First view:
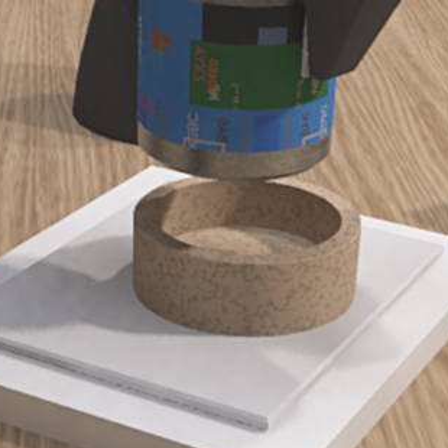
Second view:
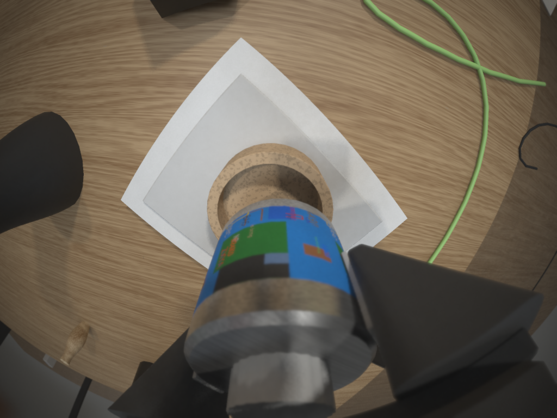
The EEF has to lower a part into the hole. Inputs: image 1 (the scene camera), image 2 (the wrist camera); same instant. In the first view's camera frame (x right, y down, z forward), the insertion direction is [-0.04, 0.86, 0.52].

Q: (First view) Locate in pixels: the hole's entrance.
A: [247, 214]
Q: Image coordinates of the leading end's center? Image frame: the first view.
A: [234, 148]
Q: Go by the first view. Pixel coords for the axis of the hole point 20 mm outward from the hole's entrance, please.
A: [250, 147]
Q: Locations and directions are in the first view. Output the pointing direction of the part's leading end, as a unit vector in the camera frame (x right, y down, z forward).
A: [-0.04, 0.86, 0.52]
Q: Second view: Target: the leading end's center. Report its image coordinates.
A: [278, 251]
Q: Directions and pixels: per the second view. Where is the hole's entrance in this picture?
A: [269, 215]
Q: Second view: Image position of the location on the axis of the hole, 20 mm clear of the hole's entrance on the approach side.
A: [268, 237]
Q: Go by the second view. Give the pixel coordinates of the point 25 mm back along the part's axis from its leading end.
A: [279, 293]
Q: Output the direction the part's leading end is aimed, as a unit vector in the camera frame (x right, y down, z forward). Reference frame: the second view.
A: [-0.01, -0.46, 0.89]
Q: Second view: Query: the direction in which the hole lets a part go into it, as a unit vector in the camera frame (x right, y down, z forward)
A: [-0.01, -0.46, 0.89]
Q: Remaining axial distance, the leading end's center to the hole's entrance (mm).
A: 21.8 mm
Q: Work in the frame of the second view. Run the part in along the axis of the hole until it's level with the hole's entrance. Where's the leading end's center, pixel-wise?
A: [278, 226]
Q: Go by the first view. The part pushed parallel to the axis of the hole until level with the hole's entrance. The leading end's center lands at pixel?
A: [230, 222]
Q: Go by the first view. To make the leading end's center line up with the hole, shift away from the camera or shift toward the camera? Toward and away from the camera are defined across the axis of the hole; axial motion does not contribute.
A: Away
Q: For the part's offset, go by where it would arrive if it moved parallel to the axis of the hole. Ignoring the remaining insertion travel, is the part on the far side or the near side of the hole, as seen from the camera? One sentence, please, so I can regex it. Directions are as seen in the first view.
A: It is on the near side.
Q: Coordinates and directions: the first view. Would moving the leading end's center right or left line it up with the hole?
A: Right
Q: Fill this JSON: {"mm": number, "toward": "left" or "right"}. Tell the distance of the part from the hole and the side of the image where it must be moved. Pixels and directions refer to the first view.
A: {"mm": 4.5, "toward": "right"}
